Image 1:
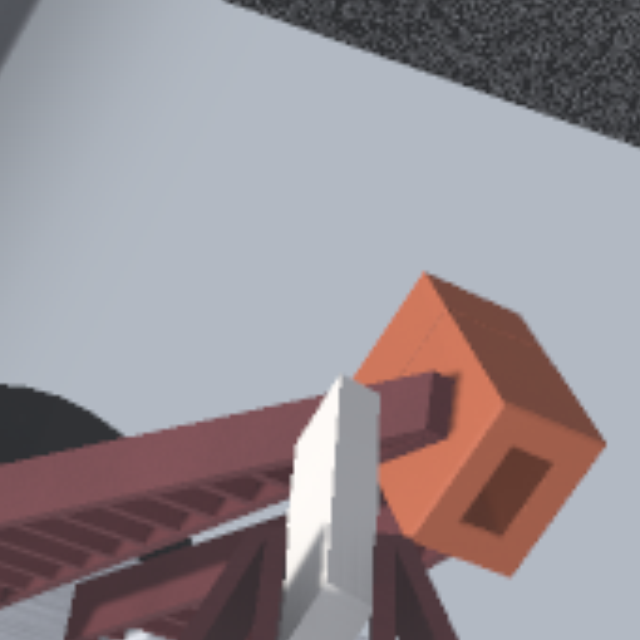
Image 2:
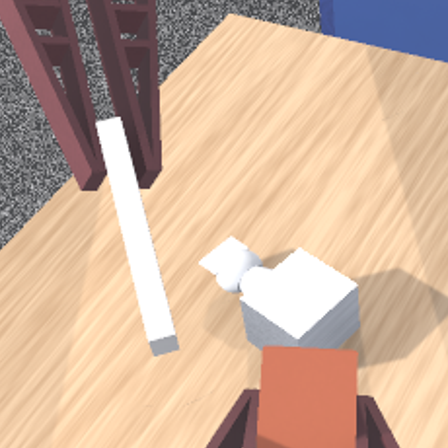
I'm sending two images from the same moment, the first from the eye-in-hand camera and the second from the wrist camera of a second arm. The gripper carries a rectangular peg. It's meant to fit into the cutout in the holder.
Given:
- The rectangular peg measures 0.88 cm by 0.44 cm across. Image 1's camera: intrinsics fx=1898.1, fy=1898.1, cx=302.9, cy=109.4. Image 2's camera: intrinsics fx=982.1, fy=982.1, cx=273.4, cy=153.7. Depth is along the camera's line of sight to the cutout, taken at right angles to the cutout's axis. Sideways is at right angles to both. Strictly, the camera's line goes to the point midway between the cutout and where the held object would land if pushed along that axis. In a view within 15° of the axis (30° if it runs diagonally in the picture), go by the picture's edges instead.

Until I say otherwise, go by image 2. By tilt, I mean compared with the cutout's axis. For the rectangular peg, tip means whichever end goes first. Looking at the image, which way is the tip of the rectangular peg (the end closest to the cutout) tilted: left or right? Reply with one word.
right

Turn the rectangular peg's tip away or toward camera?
away

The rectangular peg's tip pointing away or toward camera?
toward

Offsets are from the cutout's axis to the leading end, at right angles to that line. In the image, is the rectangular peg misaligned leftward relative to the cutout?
Yes

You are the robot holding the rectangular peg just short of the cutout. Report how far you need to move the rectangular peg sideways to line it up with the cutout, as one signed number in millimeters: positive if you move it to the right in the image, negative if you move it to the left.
+23.5 mm

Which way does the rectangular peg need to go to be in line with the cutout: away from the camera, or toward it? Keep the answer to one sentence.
It needs to go toward the camera.

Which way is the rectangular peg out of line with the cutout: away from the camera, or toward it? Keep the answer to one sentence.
It is out of line away from the camera.

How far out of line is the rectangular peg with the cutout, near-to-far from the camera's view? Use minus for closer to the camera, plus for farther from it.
+3.4 mm
